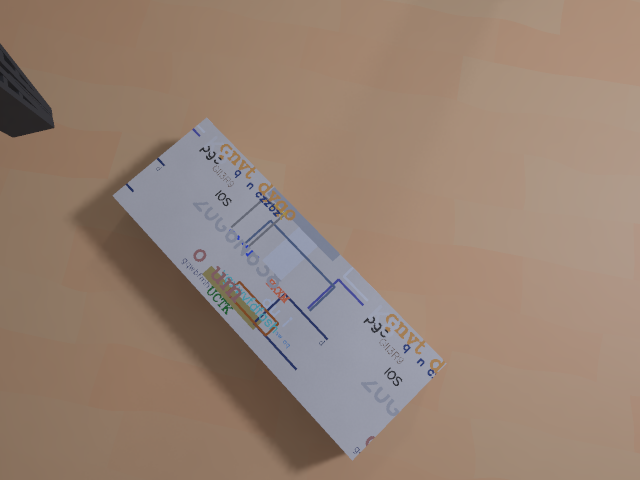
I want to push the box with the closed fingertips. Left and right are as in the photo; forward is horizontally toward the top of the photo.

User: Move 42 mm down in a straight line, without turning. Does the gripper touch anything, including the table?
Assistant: No
